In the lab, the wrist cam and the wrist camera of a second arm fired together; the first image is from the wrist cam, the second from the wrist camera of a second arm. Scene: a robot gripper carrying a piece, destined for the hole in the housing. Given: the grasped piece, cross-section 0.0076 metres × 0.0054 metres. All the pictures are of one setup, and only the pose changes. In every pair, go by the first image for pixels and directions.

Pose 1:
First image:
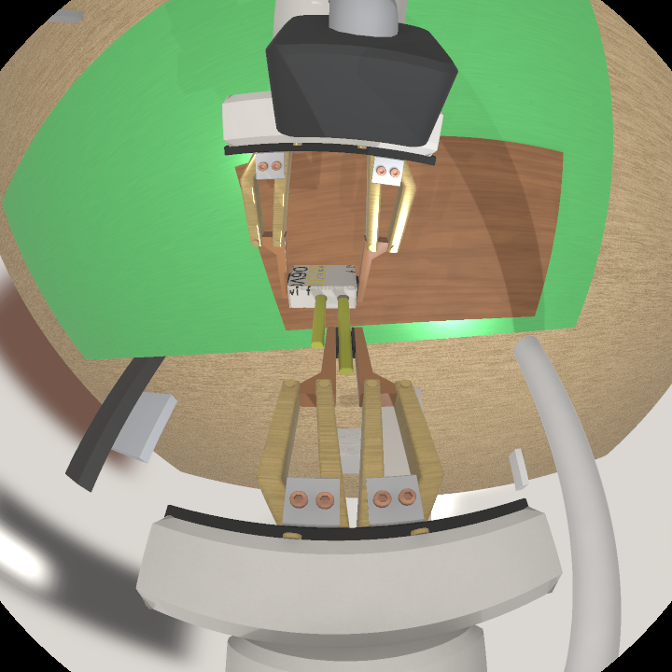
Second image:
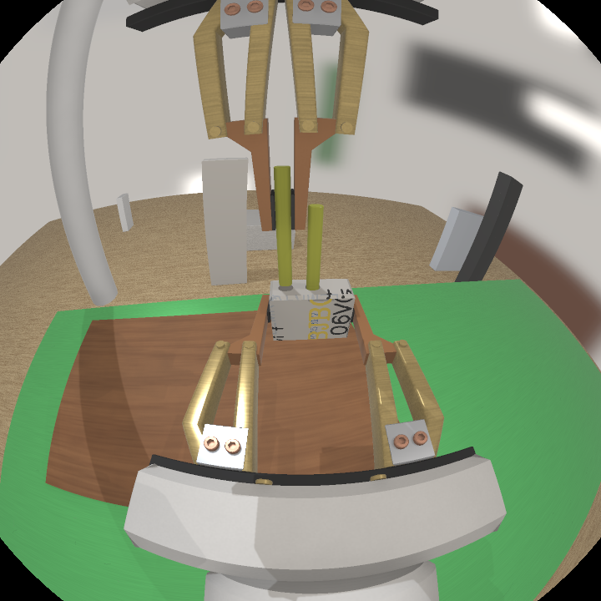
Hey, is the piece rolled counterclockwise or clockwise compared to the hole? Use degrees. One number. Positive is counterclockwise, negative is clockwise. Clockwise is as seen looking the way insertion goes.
0
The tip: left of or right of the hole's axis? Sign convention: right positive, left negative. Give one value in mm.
0.0
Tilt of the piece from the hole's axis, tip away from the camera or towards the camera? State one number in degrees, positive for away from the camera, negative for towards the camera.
0
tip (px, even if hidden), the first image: (343,300)

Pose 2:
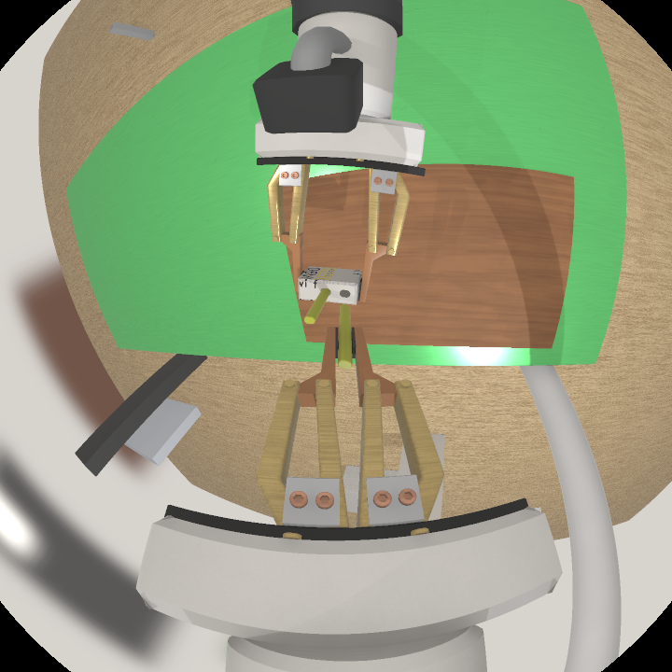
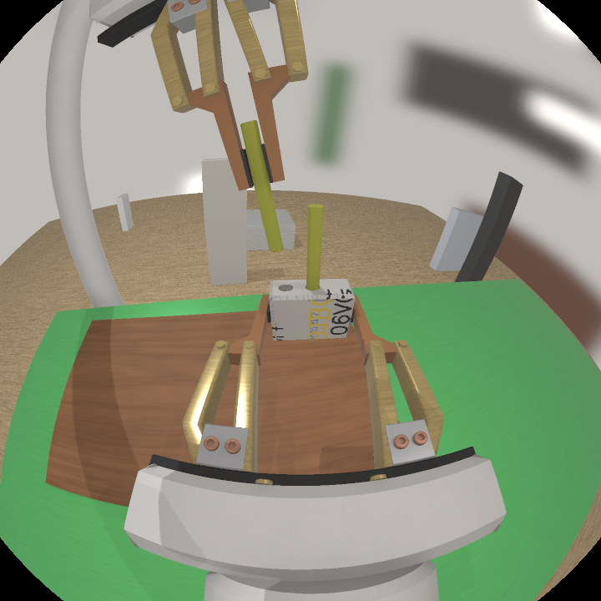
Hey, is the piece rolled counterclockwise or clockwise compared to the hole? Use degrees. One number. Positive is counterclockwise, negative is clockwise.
-18
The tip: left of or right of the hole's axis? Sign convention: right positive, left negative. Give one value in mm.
3.8
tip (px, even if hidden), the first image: (345,307)

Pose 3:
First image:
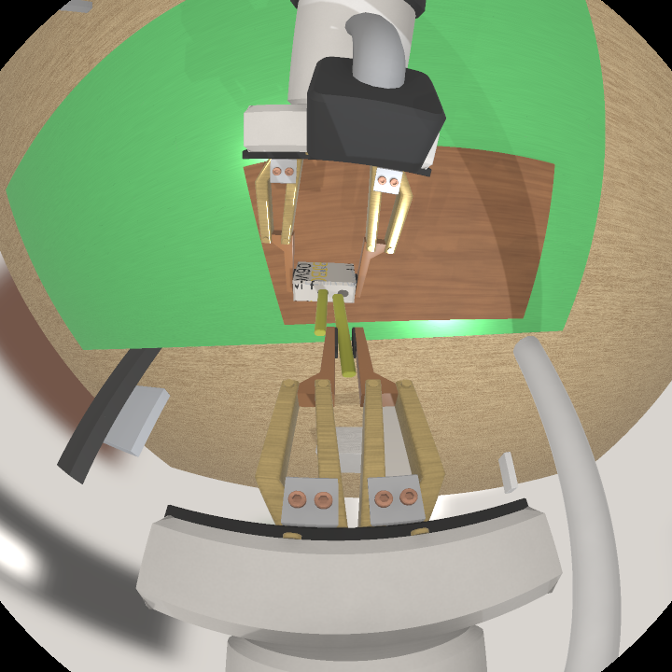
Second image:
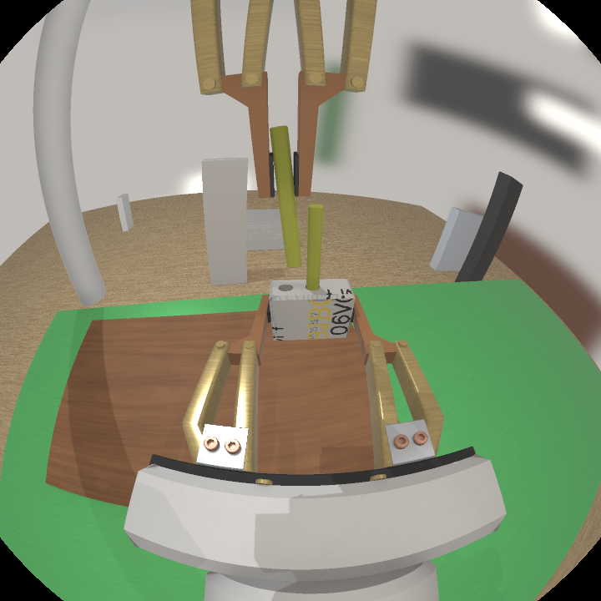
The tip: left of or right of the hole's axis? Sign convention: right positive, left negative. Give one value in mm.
-4.0
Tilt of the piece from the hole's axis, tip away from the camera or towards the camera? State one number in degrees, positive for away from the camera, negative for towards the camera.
-6
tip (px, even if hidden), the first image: (337,296)

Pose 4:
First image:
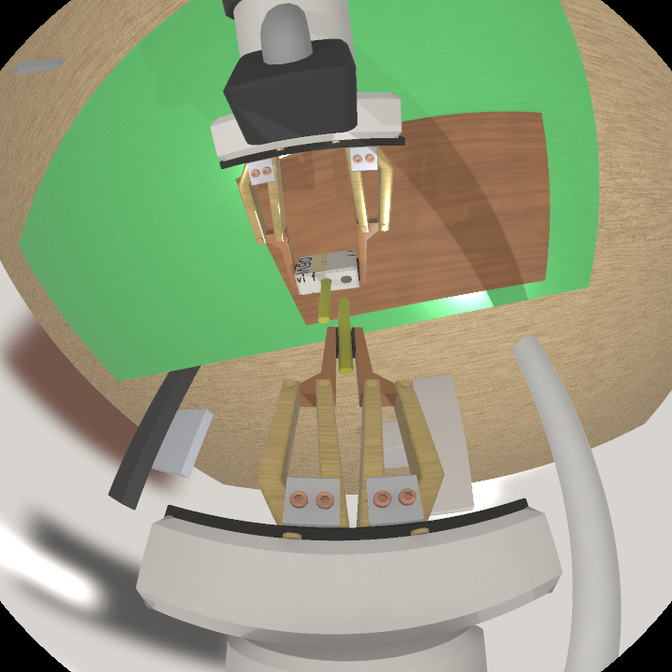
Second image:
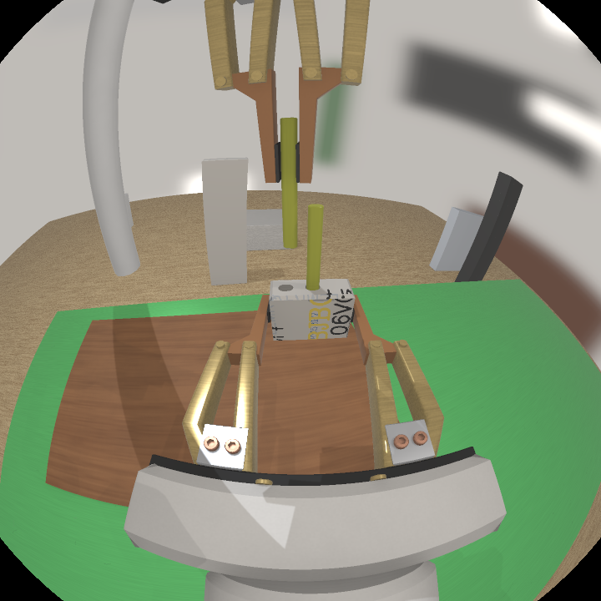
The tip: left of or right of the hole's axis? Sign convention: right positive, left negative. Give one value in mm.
-3.0
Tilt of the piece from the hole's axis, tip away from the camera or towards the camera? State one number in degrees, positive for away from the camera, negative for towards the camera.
0
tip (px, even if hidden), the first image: (343,300)

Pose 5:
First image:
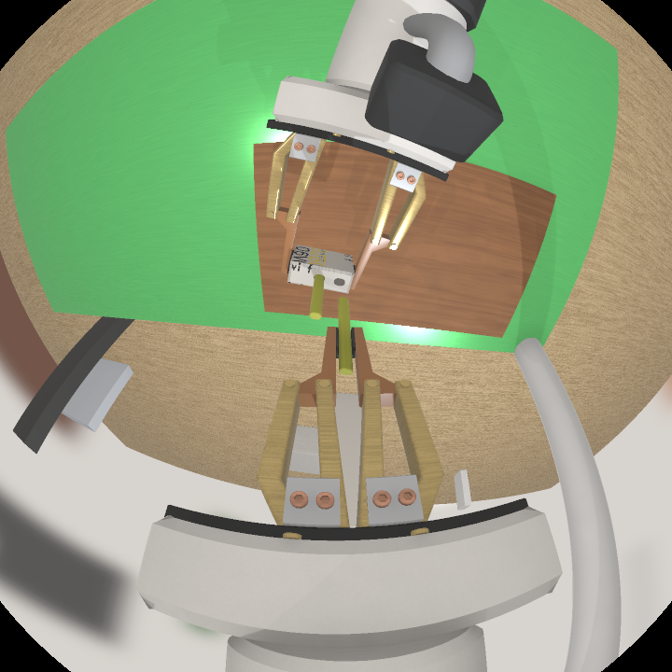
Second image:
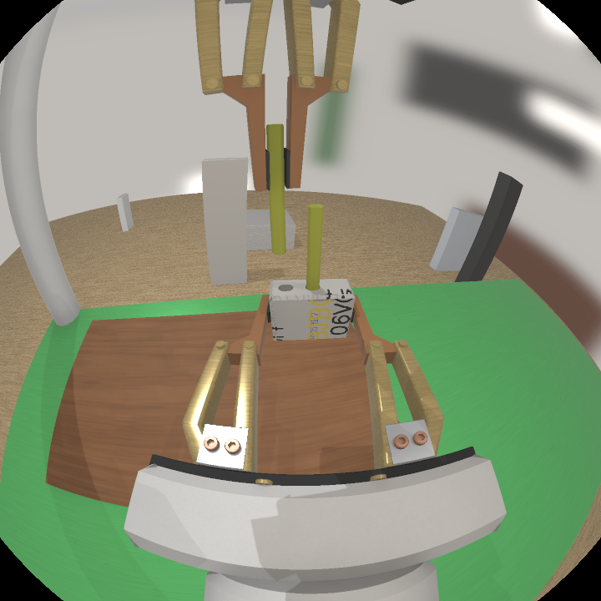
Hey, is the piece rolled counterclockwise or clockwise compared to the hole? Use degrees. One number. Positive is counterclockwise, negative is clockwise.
-8
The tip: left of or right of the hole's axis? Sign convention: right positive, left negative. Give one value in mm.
2.4
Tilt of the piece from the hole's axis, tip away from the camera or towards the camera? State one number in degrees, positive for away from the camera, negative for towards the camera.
-1
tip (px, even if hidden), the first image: (343,300)
